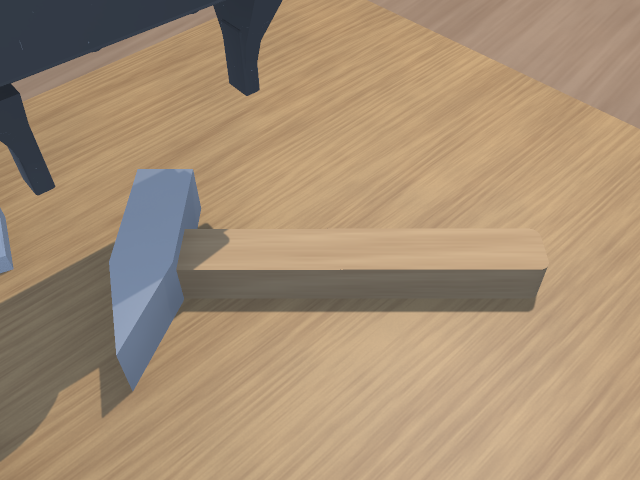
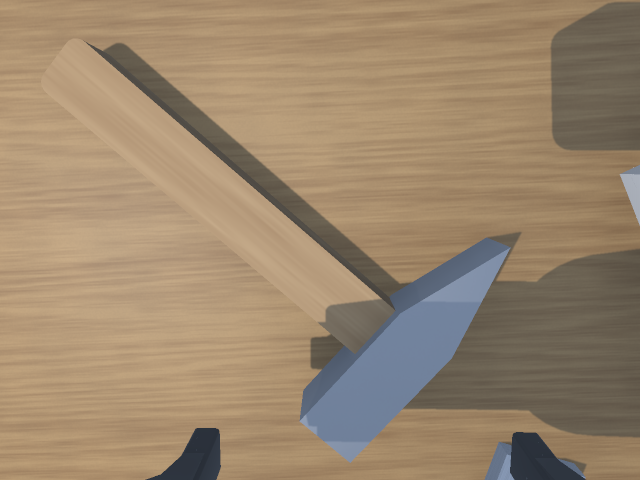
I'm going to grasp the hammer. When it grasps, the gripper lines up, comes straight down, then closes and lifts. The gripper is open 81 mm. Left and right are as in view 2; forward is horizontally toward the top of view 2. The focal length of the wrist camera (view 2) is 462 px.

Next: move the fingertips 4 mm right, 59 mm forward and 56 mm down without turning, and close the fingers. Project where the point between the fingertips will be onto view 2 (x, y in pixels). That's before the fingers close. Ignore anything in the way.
[366, 221]

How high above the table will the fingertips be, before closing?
9 mm

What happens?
A finger hits the hammer on the way in.

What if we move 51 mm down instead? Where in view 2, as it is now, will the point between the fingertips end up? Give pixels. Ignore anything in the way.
[354, 372]

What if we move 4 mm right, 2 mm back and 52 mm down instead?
[366, 376]

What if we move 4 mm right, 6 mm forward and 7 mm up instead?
[383, 446]

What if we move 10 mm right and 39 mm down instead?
[385, 387]
